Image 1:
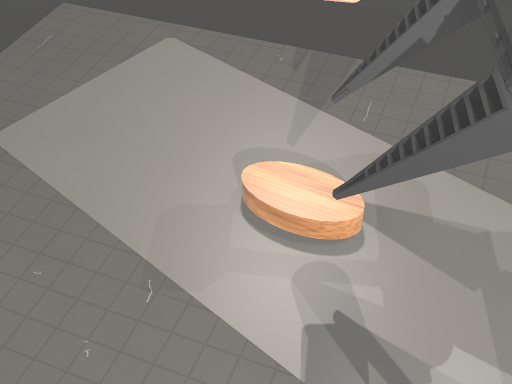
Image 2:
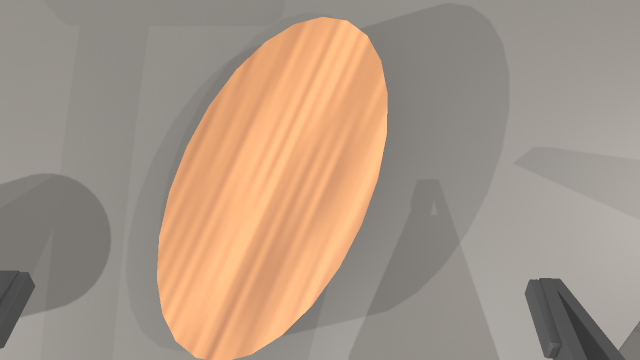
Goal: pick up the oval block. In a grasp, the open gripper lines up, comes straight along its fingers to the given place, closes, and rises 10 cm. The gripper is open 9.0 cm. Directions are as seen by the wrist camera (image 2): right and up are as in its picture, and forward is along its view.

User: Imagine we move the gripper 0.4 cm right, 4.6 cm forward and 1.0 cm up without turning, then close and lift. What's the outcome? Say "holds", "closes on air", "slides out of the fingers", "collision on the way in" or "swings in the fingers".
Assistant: holds
